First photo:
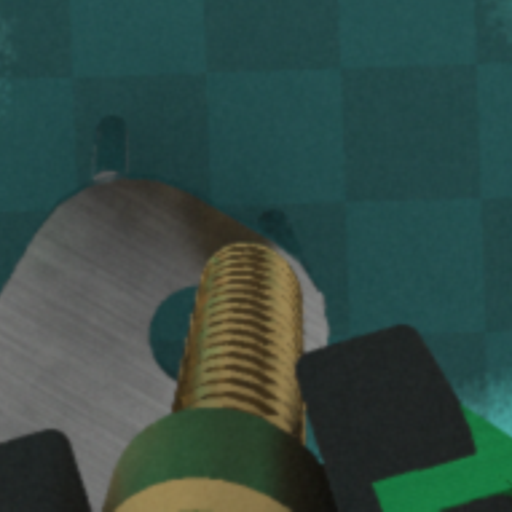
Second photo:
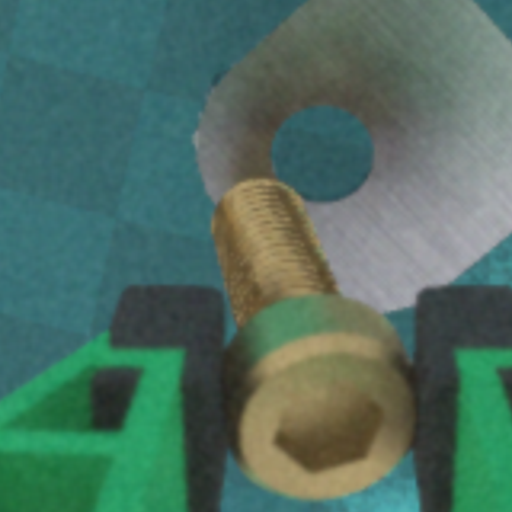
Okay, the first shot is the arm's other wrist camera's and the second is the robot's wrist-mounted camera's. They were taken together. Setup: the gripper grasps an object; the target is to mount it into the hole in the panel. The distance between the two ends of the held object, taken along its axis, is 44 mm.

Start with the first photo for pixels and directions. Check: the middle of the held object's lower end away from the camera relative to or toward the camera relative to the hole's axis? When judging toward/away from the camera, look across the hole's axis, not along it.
toward
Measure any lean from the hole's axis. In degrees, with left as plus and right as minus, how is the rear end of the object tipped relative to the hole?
+10.9°
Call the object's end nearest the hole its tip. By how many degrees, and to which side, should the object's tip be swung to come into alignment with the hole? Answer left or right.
10.9 degrees, left
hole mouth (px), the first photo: (200, 336)
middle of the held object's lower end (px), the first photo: (250, 290)
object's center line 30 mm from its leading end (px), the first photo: (232, 475)
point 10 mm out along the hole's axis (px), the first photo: (208, 387)
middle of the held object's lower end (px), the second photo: (258, 221)
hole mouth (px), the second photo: (322, 155)
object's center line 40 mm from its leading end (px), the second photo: (320, 402)
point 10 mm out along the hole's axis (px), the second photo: (322, 184)
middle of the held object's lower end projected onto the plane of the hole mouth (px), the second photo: (260, 204)
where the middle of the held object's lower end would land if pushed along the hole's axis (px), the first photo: (244, 268)
